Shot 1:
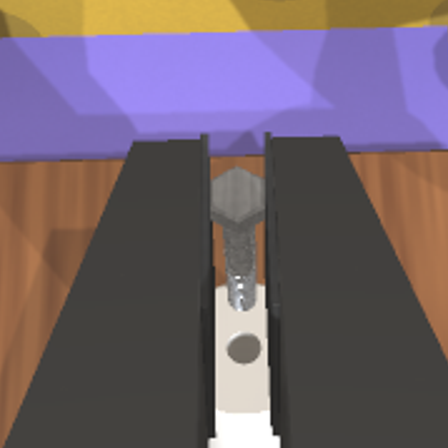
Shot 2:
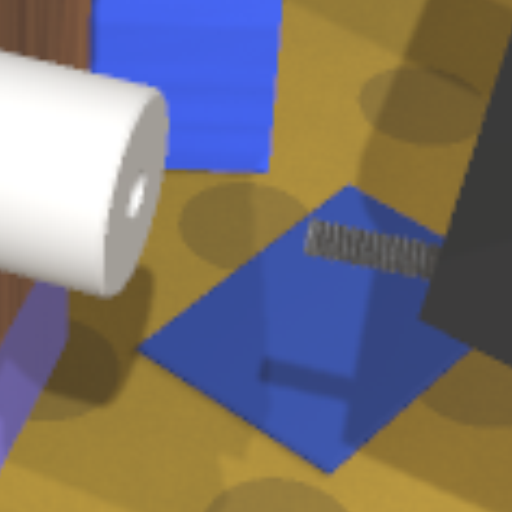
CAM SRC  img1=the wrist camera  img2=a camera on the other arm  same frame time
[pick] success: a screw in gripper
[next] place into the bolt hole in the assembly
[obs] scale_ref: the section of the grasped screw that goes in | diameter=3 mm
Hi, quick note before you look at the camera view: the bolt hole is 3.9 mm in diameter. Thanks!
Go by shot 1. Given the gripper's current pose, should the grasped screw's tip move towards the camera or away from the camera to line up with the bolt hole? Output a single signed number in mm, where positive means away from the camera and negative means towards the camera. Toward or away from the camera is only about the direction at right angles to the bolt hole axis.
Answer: 0

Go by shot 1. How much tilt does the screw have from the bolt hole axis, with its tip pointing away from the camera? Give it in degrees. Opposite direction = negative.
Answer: +3

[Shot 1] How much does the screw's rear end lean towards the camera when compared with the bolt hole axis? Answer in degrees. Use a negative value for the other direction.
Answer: +3

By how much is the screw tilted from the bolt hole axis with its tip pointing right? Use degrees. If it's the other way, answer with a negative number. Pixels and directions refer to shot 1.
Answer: 0
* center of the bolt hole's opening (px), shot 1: (243, 347)
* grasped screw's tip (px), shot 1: (242, 298)
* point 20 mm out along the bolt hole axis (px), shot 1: (241, 272)
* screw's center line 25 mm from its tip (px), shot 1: (237, 193)
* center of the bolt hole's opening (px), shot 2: (136, 193)
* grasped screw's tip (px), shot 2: (309, 236)
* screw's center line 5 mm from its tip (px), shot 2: (374, 250)
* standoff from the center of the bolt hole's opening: 14 mm
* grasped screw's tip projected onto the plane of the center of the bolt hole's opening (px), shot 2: (136, 193)
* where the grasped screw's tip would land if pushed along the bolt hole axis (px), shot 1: (243, 348)
